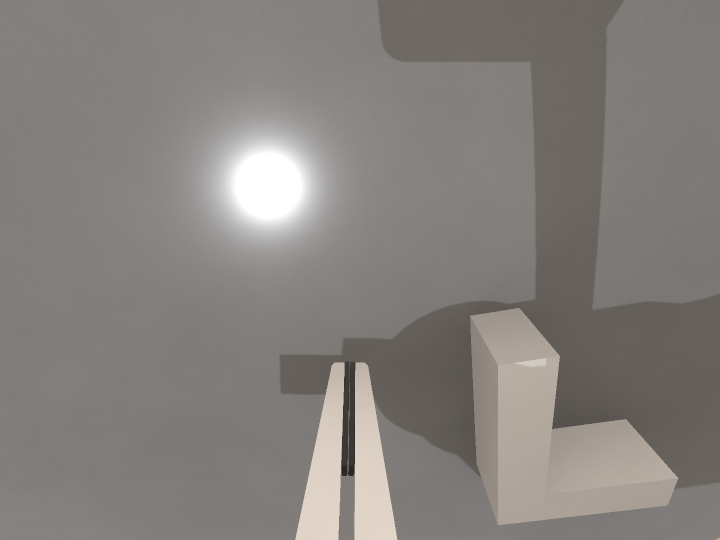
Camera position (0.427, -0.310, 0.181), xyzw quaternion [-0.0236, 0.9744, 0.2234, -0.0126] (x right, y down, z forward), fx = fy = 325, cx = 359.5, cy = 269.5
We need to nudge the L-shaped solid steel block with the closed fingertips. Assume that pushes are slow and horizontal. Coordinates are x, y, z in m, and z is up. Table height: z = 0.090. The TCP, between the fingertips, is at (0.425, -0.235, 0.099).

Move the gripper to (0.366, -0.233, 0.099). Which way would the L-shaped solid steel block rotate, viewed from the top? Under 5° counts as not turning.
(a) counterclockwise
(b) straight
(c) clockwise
c

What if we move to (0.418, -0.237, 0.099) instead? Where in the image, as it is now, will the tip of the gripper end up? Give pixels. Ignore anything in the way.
(372, 363)

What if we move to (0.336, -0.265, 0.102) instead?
(658, 305)

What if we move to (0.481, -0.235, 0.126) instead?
(126, 437)
